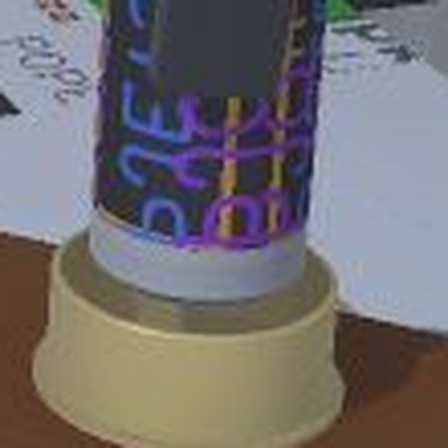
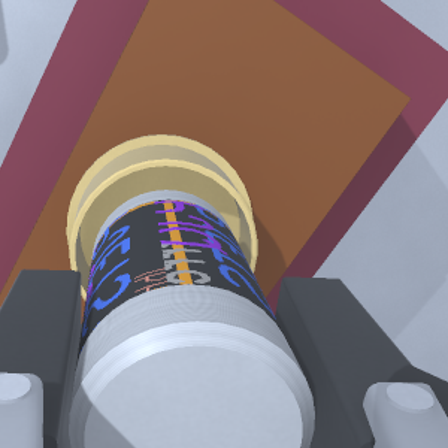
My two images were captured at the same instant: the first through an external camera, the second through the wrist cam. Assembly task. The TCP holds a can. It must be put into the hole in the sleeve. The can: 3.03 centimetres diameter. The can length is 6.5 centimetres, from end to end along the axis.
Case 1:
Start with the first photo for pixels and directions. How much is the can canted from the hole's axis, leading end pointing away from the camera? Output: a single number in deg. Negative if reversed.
0
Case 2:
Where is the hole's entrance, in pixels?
[194, 271]
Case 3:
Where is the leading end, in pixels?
[195, 263]
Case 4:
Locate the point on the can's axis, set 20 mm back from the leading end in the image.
[204, 137]
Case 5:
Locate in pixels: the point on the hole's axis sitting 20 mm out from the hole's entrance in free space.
[203, 146]
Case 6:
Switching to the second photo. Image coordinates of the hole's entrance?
[163, 256]
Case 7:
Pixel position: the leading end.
[163, 259]
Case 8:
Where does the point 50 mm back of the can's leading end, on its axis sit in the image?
[183, 380]
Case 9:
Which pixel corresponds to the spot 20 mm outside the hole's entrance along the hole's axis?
[169, 292]
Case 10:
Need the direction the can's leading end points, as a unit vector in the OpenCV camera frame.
[-0.01, -0.48, 0.88]
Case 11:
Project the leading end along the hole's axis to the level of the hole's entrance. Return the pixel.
[163, 257]
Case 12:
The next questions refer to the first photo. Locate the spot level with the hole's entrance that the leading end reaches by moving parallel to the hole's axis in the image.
[194, 271]
